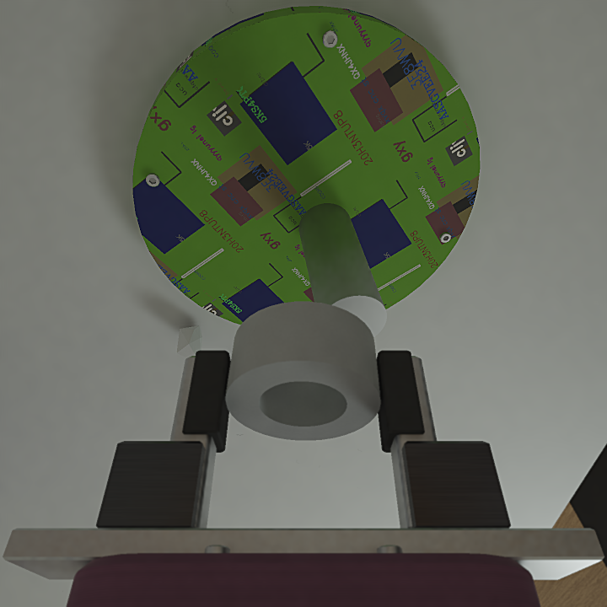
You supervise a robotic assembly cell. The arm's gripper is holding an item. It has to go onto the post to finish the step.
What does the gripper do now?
Swing the item's rear end 9 degrees right and 5 degrees closer to the camera, pivoting on its leading end. Move the item 17 mm right and 13 mm farther from the camera. Then slide it straight on.
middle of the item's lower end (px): (304, 347)
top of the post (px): (353, 321)
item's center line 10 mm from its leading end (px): (303, 375)
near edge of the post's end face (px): (348, 296)
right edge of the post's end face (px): (386, 314)
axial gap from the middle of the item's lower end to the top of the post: 19 mm
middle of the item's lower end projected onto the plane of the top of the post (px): (297, 307)
